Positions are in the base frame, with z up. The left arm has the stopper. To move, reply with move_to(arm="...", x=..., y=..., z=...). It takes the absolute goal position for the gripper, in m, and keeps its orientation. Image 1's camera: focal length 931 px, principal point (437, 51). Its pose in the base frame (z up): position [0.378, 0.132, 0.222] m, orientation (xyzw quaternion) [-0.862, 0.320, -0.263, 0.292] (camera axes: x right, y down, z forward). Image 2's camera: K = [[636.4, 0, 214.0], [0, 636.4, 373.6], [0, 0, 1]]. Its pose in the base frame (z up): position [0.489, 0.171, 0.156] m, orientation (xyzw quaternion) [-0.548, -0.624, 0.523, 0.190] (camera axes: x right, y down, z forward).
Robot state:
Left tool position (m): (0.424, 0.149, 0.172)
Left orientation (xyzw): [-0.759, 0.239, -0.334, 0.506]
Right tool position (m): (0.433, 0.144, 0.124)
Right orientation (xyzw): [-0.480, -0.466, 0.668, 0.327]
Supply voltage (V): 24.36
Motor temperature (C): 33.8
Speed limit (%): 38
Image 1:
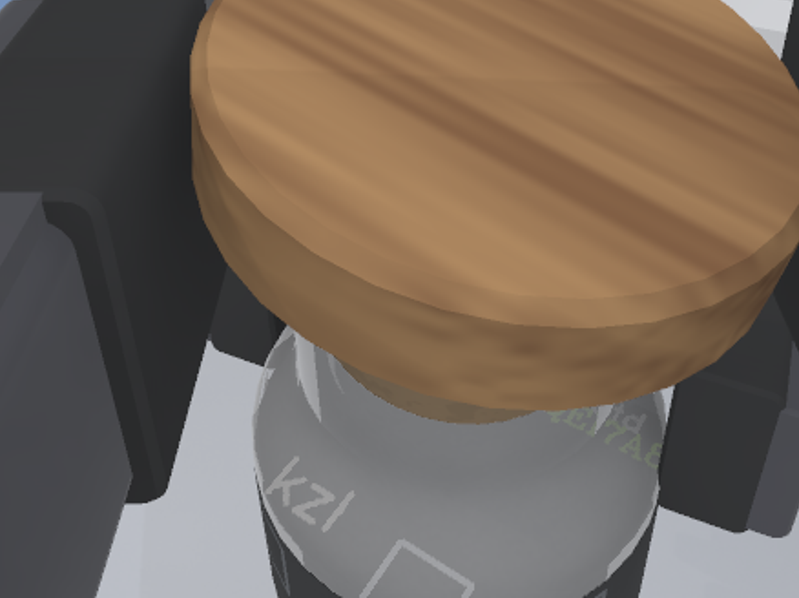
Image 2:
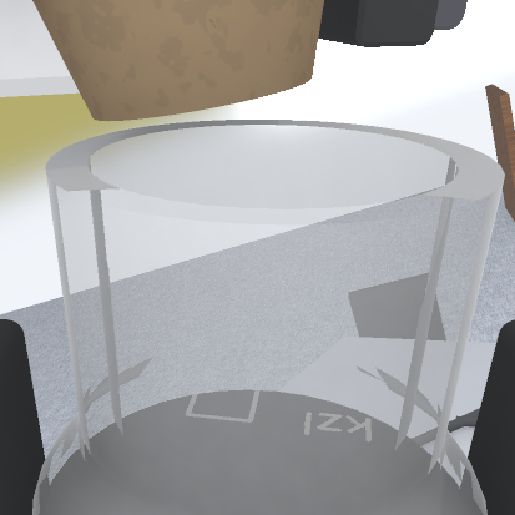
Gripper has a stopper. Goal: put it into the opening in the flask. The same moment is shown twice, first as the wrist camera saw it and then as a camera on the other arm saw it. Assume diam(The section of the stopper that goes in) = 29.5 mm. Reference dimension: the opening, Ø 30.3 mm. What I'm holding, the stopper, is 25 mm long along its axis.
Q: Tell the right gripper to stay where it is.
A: move_to(arm="right", x=0.433, y=0.144, z=0.124)
